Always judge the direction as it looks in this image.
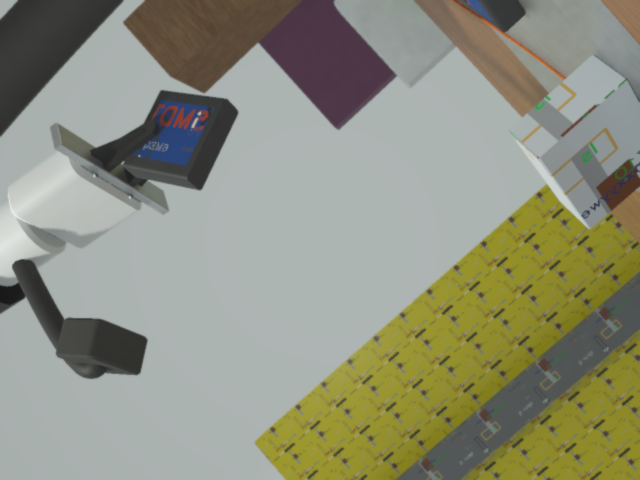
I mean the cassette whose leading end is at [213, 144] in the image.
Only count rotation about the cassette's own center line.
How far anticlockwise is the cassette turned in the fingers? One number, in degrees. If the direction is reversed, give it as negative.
-5
